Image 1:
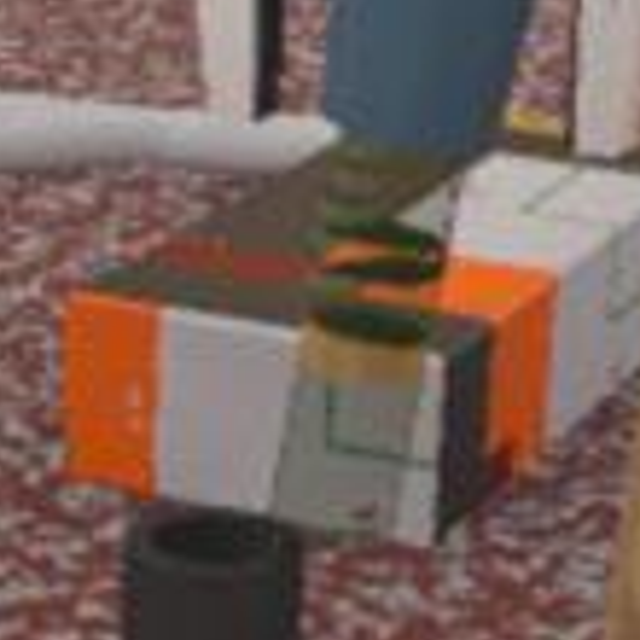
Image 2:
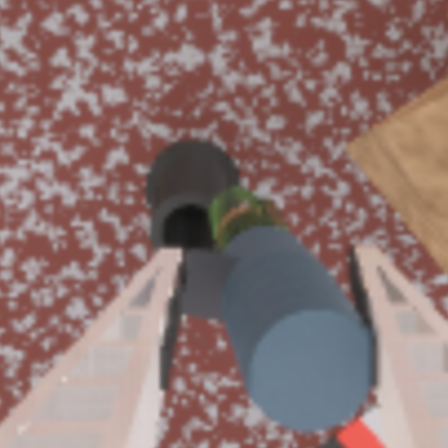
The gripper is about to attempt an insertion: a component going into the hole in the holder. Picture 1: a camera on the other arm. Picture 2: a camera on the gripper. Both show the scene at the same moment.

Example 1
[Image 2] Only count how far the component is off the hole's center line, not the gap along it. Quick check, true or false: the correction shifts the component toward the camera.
False
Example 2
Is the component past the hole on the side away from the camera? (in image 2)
No
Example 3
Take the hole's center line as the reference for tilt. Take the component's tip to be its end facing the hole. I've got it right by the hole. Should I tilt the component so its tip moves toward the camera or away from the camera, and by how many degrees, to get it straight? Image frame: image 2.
Tip toward the camera, 5°
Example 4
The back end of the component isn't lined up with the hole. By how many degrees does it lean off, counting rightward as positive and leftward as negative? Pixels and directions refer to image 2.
+6°
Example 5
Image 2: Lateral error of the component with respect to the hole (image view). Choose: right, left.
Right
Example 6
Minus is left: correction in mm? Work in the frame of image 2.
-7.6 mm
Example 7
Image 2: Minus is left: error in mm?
7.6 mm
